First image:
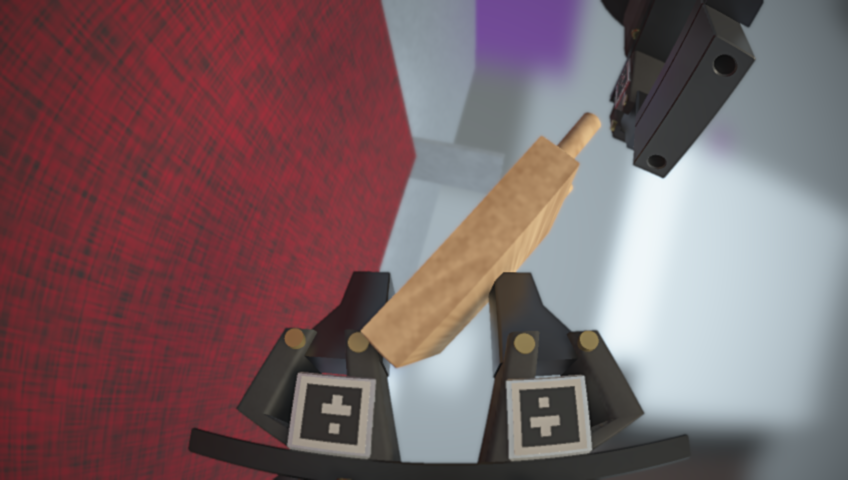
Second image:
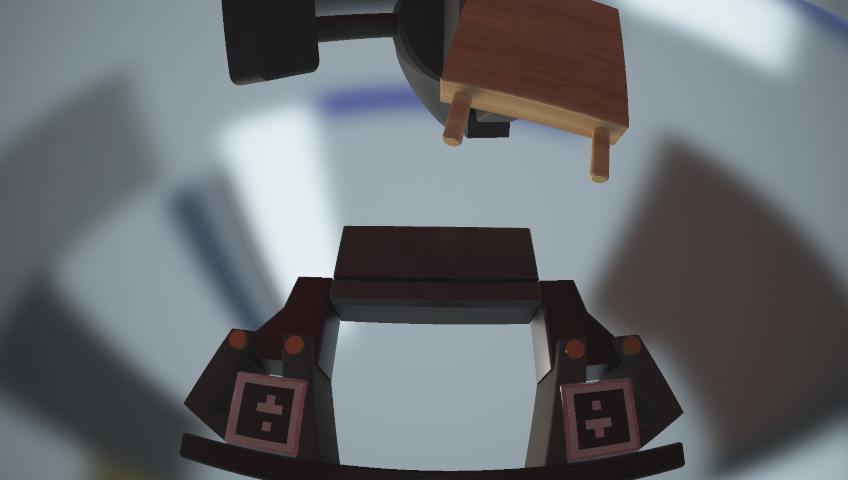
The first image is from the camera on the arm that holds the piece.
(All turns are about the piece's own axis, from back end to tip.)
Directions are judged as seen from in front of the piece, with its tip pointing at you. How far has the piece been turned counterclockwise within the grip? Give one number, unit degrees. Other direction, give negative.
-11.9
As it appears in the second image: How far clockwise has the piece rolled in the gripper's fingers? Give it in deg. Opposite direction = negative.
+11.9
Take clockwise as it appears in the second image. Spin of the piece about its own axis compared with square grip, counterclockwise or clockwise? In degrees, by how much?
clockwise, 11.9°
